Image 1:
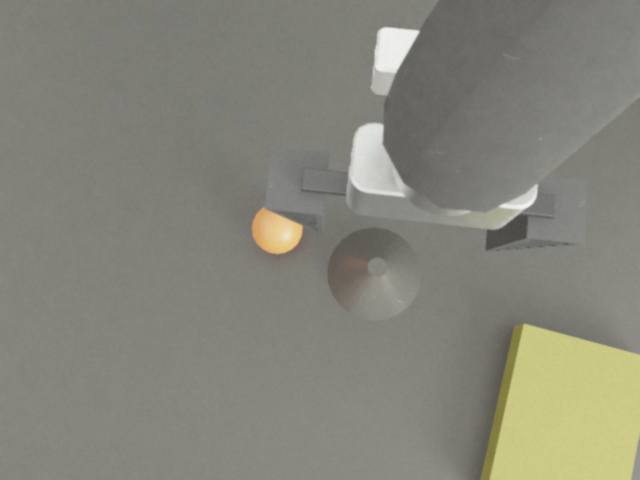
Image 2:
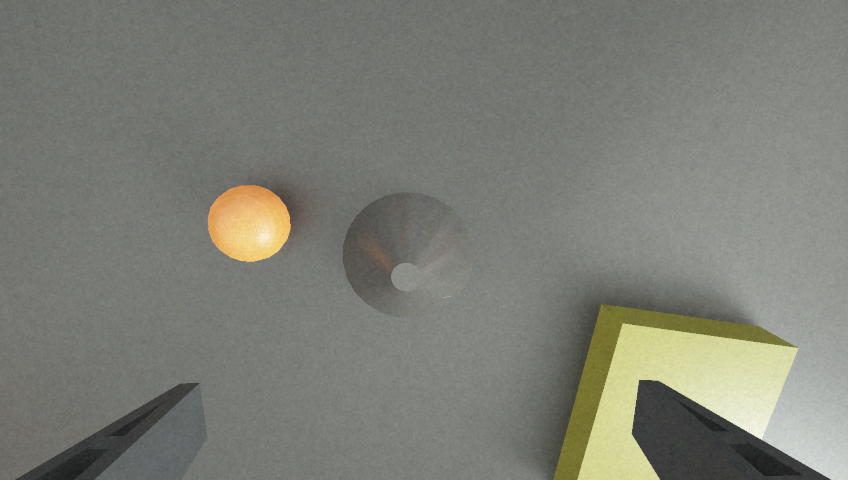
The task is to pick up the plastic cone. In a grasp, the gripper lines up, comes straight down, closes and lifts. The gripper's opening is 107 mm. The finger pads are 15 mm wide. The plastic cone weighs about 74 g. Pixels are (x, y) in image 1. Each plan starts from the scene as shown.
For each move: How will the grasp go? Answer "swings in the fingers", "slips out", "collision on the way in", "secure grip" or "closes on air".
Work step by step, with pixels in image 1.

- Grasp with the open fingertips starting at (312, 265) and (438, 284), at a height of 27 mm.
Way in: clear.
The fingers overlap it by 11 mm from their tips.
They meet a corner or a slope.
That's too steep for friction to hold.
Answer: slips out

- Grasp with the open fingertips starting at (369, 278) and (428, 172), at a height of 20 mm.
Way in: a finger hits the plastic cone at (371, 276).
Answer: collision on the way in
